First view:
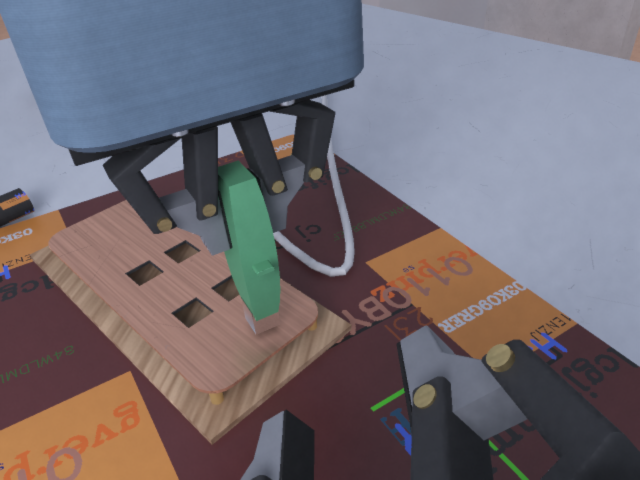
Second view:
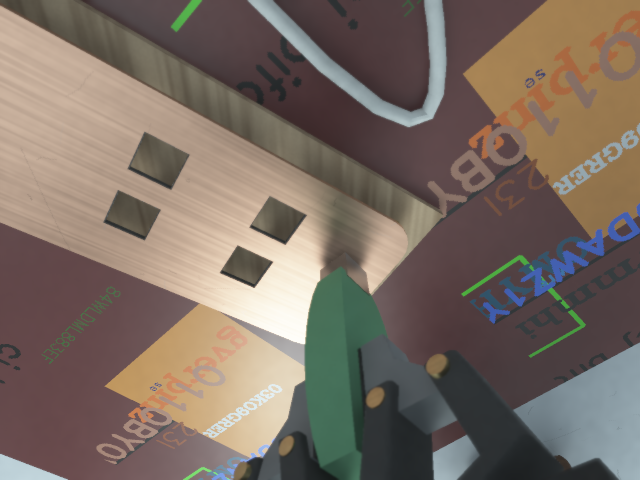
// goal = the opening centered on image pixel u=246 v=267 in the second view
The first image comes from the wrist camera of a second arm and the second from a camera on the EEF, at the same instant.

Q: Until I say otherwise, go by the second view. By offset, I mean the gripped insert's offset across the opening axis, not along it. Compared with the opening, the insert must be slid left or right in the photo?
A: Left
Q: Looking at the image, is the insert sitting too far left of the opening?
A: No
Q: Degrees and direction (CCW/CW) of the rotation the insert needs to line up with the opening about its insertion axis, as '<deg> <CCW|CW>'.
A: 17 CCW
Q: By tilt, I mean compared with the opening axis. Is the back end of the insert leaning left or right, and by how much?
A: Left, 2°
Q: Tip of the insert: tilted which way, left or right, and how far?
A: 2° to the right
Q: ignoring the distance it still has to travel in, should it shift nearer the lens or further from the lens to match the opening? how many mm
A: nearer the lens, 1 mm
